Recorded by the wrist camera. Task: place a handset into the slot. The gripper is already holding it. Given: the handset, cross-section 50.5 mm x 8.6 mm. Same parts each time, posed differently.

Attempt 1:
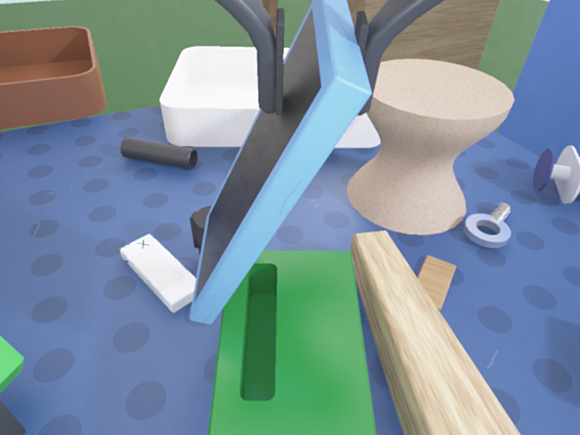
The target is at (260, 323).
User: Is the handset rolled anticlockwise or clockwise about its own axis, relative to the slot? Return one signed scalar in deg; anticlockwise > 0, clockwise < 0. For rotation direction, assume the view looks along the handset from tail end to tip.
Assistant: 0
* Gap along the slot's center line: 1.9 mm

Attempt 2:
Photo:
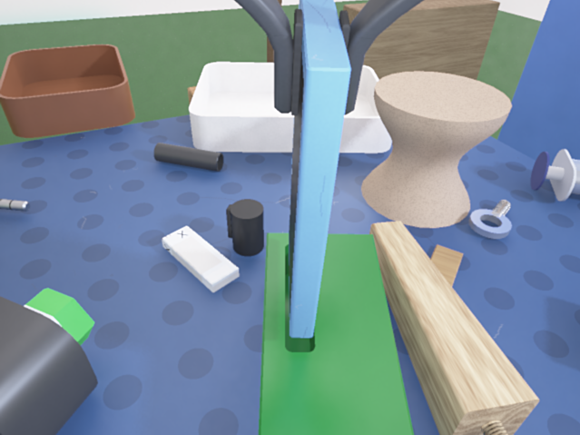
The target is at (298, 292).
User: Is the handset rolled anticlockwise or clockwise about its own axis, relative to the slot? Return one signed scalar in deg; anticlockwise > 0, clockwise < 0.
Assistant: 0
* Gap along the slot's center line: 7.9 mm

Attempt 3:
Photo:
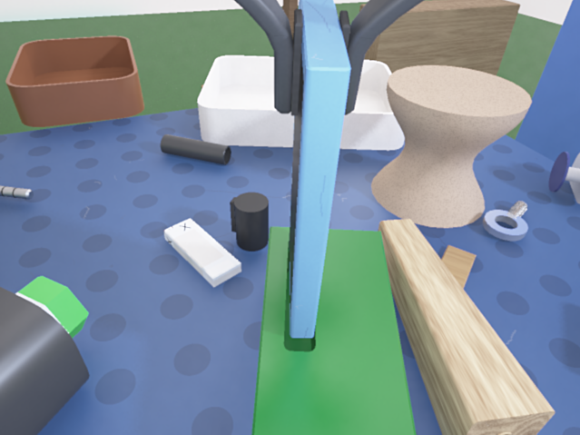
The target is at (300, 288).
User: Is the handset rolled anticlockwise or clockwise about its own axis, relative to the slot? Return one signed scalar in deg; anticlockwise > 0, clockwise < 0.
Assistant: +2
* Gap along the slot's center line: 0.2 mm

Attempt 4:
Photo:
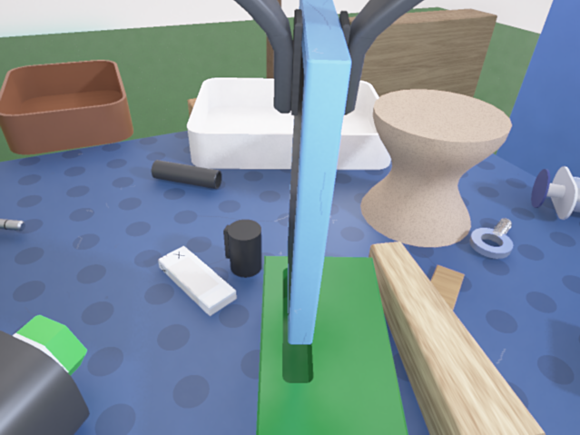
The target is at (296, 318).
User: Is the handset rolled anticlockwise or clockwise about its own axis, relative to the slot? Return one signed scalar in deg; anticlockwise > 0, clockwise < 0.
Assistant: 0
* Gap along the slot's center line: 12.4 mm

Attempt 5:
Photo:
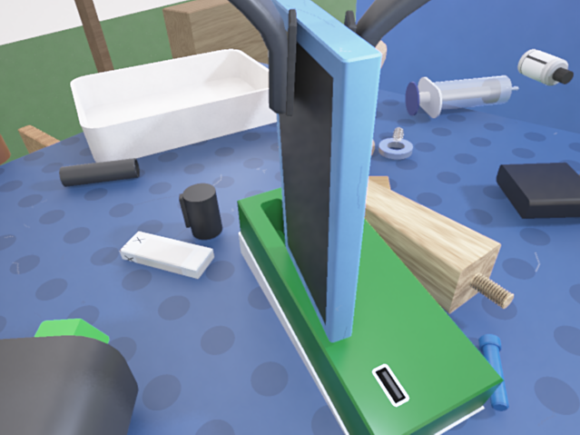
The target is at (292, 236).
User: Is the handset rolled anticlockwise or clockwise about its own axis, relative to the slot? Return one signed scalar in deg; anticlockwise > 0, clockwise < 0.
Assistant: -7
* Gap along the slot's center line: 2.4 mm
